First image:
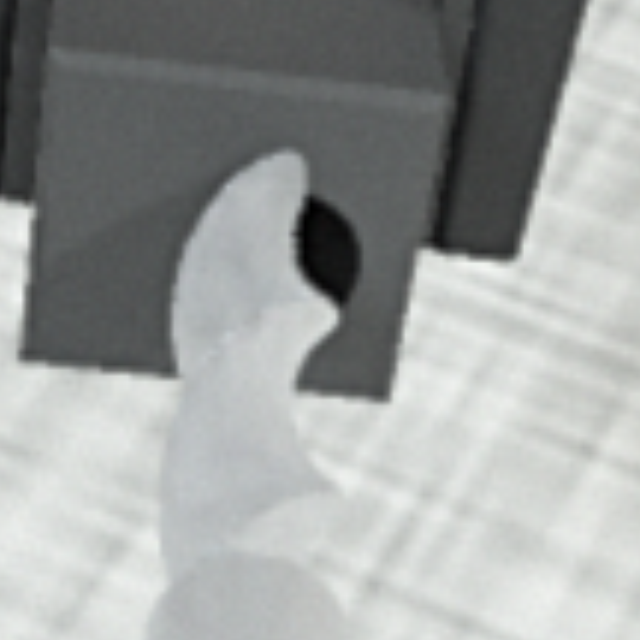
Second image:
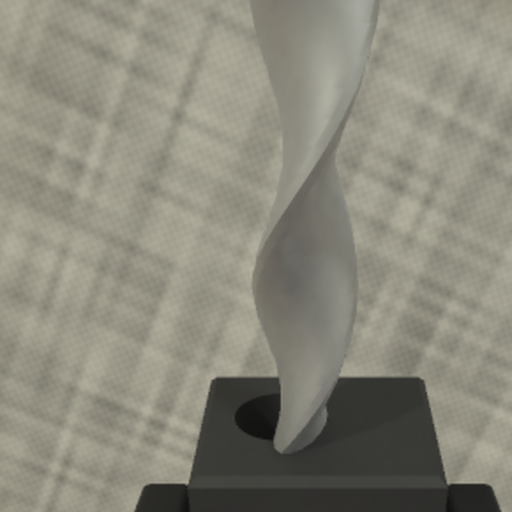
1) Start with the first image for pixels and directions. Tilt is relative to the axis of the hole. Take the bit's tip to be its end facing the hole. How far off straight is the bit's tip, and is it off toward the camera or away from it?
5.6°, away from the camera
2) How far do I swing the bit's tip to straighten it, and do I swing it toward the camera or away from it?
5.6°, toward the camera
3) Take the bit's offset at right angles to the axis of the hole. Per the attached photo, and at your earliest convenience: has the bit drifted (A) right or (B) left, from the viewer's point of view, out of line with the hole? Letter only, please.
B
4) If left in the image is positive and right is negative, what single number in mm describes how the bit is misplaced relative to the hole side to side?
+1.6 mm
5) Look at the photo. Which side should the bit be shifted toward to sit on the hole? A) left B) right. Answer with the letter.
B
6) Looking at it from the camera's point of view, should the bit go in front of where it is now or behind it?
behind
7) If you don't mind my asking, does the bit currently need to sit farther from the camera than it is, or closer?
farther
